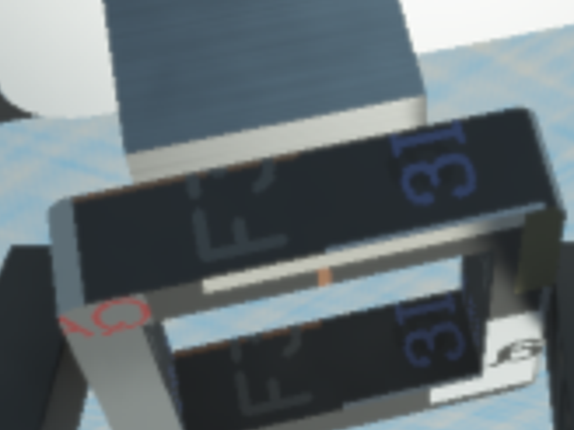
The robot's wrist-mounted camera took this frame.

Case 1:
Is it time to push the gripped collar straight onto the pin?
Yes. It's lined up and straight, so guide it straight on.
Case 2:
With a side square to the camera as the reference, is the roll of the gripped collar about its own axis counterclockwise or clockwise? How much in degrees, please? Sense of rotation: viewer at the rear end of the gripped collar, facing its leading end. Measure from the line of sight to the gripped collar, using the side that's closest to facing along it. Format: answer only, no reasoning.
Clockwise, 1.9°
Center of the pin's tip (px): (288, 194)
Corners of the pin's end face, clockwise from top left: (124, 155), (427, 95), (425, 227), (165, 282)
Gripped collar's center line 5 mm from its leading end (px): (321, 310)
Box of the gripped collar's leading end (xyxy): [41, 100, 536, 385]
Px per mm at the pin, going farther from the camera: 5.3
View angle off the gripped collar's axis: 64.7°
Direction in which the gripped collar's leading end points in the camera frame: [-0.24, -0.81, 0.53]
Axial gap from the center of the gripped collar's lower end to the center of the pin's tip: 6 mm
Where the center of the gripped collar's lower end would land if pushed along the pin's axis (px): (295, 190)
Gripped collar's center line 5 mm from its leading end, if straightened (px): (321, 310)
